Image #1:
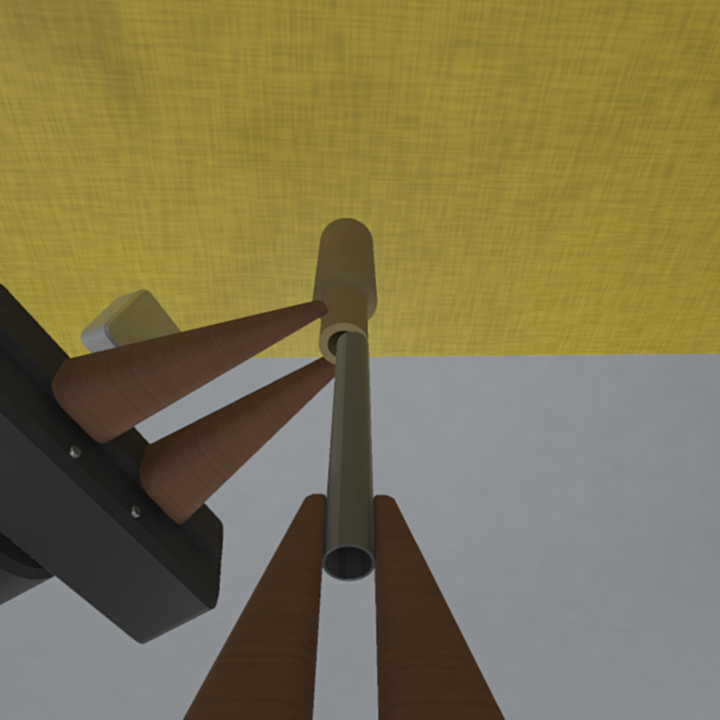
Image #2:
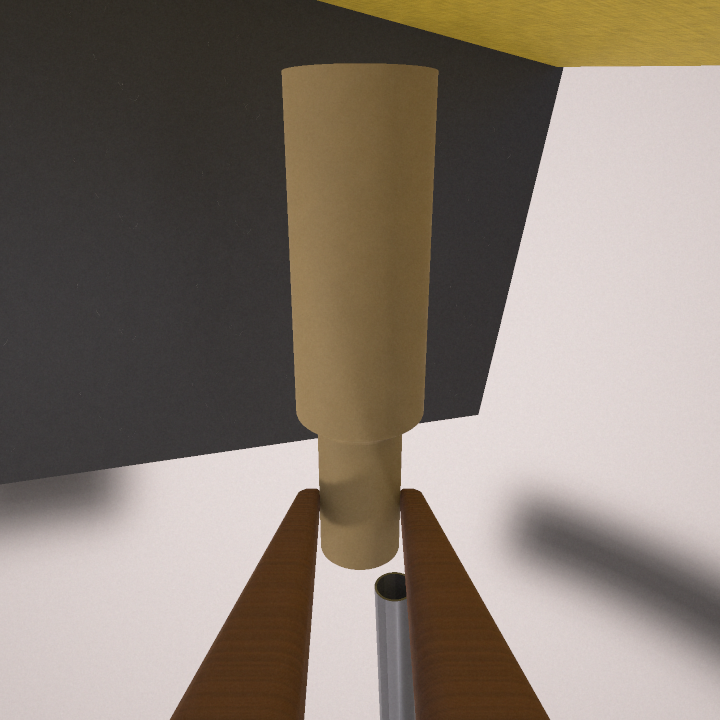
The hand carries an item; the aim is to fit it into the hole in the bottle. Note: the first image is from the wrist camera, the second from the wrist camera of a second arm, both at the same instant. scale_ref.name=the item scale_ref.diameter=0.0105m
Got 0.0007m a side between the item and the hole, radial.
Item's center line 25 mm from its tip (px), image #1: (352, 387)
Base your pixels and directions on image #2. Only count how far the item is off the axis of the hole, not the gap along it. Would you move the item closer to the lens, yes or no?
Yes
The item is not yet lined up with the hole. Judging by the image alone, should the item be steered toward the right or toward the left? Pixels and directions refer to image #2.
Toward the left
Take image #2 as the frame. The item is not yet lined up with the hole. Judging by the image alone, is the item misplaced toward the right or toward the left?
Toward the right
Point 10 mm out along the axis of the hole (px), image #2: (360, 577)
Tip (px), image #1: (352, 345)
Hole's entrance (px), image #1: (343, 344)
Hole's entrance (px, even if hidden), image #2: (360, 543)
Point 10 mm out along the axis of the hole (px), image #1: (343, 359)
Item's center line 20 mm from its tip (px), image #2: (396, 644)
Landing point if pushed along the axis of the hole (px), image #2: (396, 520)
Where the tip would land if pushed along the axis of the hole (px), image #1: (353, 315)
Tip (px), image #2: (394, 586)
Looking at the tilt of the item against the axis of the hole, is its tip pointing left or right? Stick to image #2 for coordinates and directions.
Left
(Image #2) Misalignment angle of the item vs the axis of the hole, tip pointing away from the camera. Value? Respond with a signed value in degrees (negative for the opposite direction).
-0.8
